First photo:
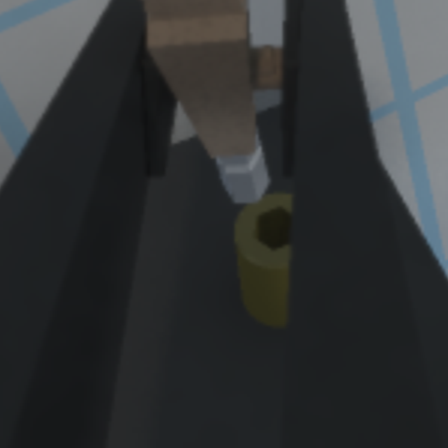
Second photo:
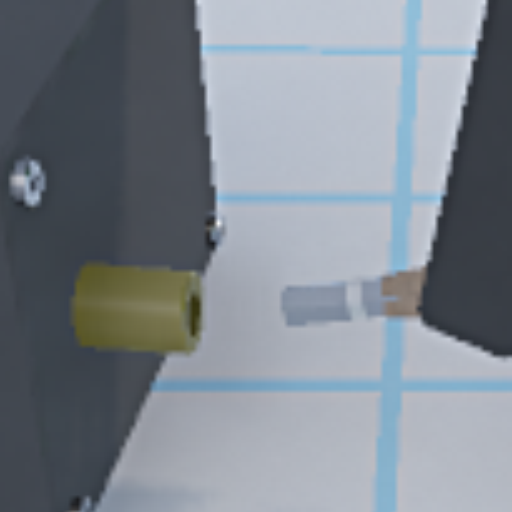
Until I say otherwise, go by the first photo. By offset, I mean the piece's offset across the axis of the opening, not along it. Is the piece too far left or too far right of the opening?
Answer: left

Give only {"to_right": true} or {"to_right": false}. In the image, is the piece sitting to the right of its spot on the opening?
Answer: {"to_right": false}

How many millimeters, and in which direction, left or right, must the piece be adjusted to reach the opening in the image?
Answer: 3 mm, right

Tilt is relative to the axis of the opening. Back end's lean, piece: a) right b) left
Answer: b

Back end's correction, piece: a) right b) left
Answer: a

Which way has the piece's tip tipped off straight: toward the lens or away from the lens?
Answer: Away from the lens, by 10°.

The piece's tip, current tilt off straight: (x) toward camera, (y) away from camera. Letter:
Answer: y

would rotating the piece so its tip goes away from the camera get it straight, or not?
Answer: no

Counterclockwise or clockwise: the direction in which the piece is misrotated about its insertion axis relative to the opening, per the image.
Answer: clockwise

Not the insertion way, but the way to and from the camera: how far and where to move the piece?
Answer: 1 mm farther from the camera
